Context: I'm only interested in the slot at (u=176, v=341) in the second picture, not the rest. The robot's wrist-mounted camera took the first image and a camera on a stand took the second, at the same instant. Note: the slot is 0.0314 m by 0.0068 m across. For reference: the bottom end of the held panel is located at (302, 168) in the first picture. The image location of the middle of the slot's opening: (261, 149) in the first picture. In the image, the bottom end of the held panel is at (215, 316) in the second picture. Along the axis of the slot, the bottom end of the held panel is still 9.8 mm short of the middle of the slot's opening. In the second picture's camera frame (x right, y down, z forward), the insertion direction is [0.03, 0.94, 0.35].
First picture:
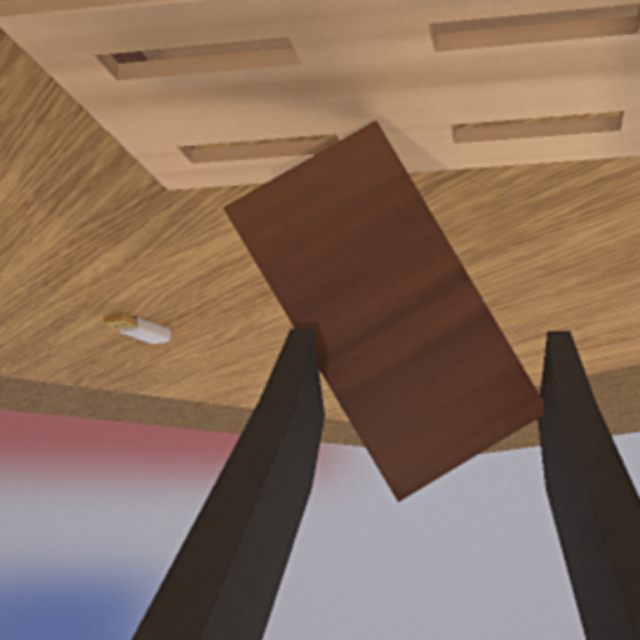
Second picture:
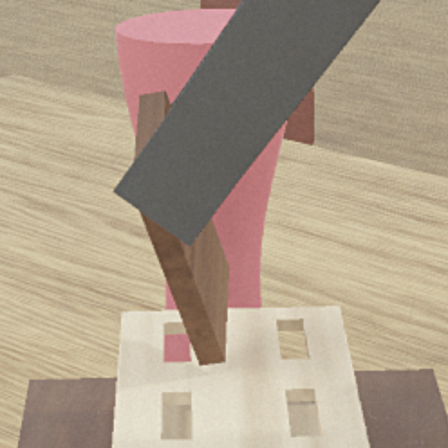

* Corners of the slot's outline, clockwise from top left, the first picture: (176, 146), (336, 133), (345, 151), (191, 163)
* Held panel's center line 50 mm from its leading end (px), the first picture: (446, 410)
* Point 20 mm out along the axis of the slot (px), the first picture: (258, 246)
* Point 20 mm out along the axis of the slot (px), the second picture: (174, 263)
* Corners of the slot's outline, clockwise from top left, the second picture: (163, 322), (190, 321), (191, 361), (162, 362)
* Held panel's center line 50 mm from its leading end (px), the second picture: (159, 169)
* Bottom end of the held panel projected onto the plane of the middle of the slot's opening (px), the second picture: (215, 355)
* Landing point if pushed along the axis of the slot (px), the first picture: (303, 118)
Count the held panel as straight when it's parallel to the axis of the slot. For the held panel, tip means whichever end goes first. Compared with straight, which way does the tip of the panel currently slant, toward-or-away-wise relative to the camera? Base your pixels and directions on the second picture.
Away from the camera
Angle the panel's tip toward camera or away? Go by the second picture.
toward
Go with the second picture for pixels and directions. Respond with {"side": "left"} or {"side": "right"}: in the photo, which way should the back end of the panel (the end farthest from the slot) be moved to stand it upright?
{"side": "right"}
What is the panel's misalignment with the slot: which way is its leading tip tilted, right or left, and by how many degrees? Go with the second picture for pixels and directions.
Right, 14 degrees
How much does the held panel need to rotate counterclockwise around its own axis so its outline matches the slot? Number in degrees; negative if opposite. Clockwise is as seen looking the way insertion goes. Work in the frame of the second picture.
7
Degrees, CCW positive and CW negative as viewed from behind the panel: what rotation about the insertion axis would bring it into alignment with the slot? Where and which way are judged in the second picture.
7°
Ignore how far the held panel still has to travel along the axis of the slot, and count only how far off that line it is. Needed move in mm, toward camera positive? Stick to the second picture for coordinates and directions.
-11.2 mm
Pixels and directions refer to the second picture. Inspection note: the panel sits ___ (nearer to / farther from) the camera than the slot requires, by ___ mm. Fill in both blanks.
Nearer to, 11.2 mm
